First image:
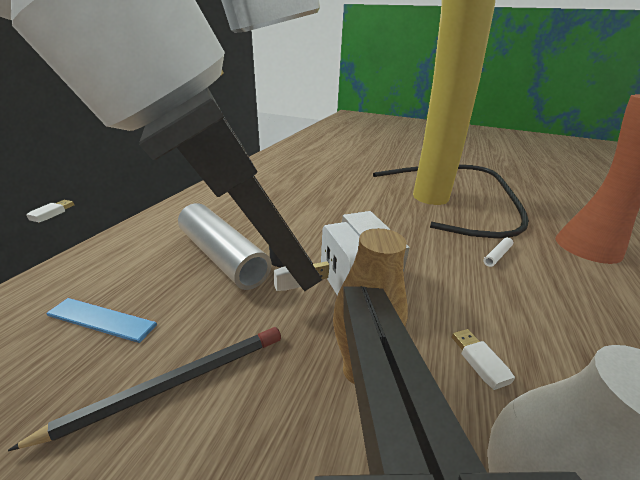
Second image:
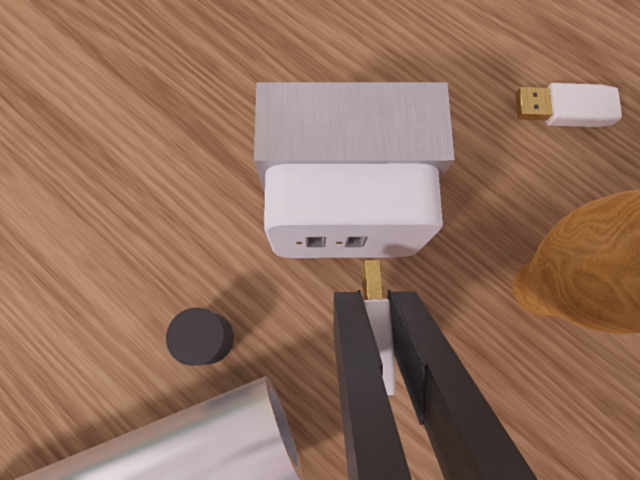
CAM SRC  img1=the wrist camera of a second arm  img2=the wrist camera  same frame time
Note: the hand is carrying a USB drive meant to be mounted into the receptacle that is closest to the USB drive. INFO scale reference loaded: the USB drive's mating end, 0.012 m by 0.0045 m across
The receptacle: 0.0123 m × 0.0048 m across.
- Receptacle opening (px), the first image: (334, 264)
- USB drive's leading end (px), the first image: (327, 269)
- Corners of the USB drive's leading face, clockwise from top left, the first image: (327, 260), (329, 264), (328, 278), (326, 274)
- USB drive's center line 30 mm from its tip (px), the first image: (286, 278)
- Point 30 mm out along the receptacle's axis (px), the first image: (294, 272)
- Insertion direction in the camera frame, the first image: [0.93, -0.17, 0.32]
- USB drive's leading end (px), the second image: (369, 264)
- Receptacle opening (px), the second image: (355, 242)
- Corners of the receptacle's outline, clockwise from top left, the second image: (349, 237), (365, 236), (361, 246), (346, 246)
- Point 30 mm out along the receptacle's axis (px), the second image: (358, 340)
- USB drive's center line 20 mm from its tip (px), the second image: (375, 330)
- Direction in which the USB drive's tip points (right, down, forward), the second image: [-0.05, -0.96, 0.28]
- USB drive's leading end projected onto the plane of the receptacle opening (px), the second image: (369, 242)
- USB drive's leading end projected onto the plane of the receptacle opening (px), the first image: (336, 267)
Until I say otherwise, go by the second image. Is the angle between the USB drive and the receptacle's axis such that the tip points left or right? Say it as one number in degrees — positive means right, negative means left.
-2
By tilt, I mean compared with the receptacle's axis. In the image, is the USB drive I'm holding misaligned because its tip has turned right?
No
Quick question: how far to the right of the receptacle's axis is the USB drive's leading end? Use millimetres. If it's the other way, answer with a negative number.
4.1
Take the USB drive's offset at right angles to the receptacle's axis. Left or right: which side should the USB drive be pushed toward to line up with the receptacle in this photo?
left
